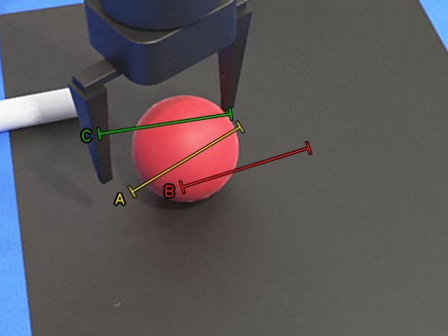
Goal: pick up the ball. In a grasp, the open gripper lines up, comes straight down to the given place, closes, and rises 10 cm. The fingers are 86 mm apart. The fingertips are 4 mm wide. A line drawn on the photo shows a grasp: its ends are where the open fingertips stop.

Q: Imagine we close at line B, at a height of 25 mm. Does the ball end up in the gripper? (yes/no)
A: no
